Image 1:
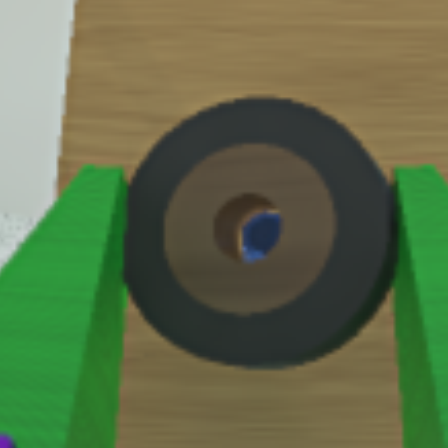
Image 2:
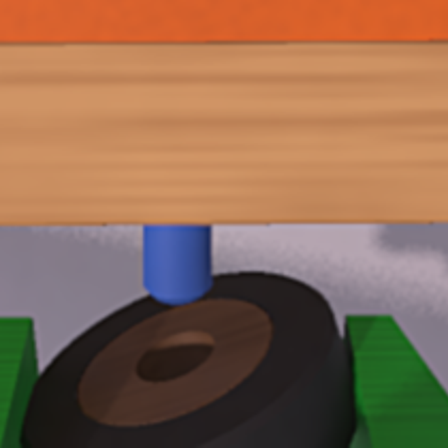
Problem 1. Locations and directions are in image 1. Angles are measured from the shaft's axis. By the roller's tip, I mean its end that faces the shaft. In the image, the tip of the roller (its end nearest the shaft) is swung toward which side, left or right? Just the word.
right
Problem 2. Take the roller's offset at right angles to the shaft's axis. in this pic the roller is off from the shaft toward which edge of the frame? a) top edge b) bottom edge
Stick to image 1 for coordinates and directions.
b
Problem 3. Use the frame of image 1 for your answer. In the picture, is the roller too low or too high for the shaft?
It's too low in the picture.
